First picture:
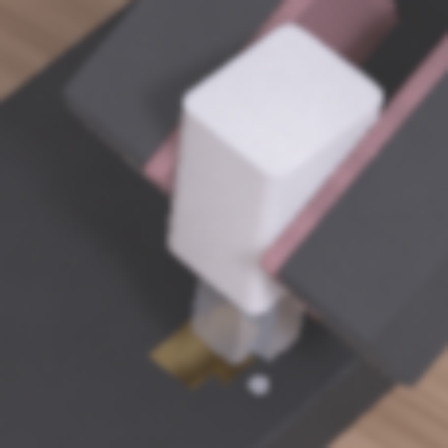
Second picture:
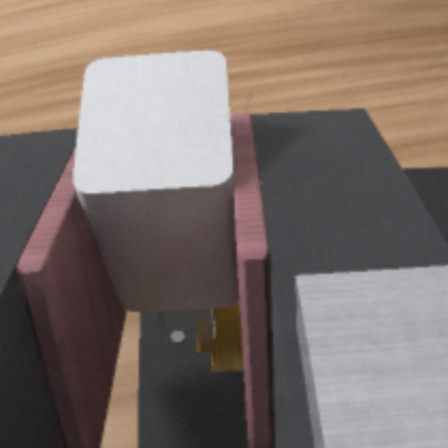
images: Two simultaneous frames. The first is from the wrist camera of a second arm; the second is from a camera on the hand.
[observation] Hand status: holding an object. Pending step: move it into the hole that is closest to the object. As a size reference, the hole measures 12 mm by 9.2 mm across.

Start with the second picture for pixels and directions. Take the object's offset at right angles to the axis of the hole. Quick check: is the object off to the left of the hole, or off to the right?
It's off to the left.
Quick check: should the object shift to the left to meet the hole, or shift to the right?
It should shift to the right.
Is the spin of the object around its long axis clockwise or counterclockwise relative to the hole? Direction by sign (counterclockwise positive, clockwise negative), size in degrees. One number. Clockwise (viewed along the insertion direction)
0
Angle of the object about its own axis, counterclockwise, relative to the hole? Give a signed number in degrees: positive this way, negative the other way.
0
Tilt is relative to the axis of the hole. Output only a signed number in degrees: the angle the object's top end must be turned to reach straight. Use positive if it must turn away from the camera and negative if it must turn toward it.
4
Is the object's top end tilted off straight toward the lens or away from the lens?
Toward the lens, 4 degrees.
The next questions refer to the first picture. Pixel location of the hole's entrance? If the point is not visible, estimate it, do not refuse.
x=206, y=342
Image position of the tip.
x=247, y=321
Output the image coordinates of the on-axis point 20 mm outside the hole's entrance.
x=212, y=247
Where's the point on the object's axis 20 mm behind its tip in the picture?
x=265, y=214
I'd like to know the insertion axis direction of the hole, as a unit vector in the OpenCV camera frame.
[-0.02, 0.50, 0.87]
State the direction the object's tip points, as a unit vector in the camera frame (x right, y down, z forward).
[-0.07, 0.54, 0.84]
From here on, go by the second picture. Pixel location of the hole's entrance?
x=233, y=334
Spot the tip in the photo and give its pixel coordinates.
x=190, y=304
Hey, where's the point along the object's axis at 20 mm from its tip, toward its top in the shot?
x=175, y=227
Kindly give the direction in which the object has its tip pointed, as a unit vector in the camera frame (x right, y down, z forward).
[0.08, 0.51, 0.86]
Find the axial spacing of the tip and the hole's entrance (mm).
10.6
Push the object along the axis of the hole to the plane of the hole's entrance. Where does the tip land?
x=196, y=338
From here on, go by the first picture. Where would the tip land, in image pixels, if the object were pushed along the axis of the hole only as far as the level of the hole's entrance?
x=243, y=369
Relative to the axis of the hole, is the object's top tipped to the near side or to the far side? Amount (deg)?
3° to the far side
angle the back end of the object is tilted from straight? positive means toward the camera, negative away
-3°
